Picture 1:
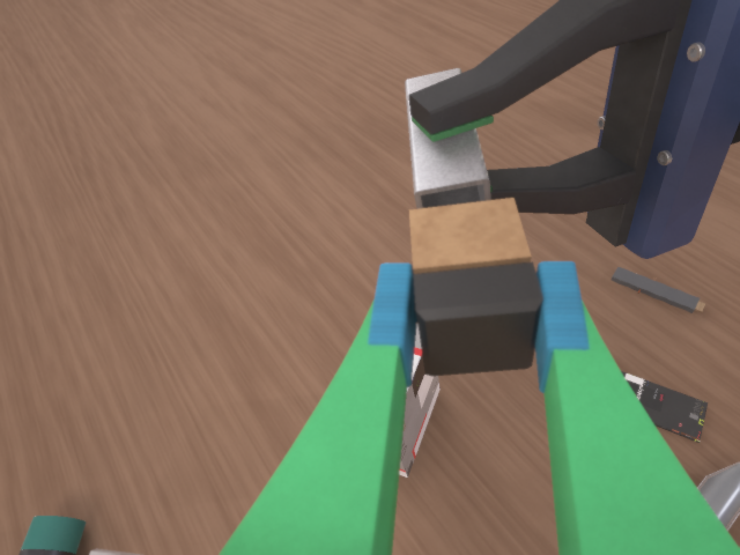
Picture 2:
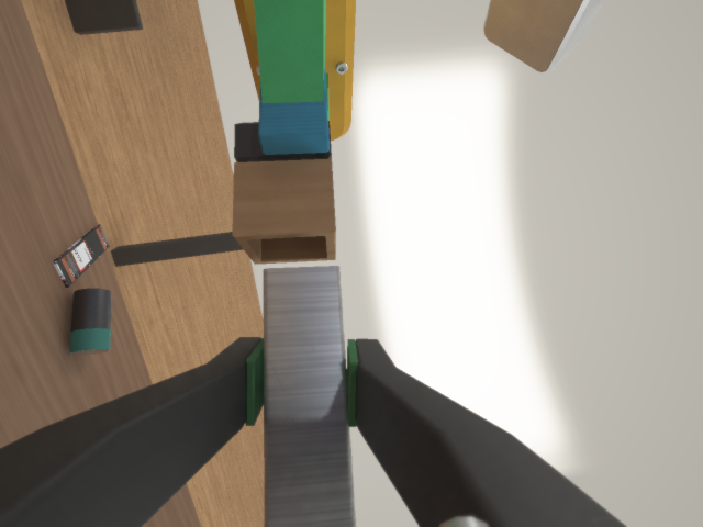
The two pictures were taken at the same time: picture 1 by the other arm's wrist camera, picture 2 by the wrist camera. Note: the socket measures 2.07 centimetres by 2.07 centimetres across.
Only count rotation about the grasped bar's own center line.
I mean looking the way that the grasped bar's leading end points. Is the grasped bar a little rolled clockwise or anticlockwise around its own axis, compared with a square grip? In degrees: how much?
4° clockwise
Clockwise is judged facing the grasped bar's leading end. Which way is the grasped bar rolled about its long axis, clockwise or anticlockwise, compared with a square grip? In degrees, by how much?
4° anticlockwise
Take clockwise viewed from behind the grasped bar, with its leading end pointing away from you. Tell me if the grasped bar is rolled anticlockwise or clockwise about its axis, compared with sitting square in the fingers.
clockwise
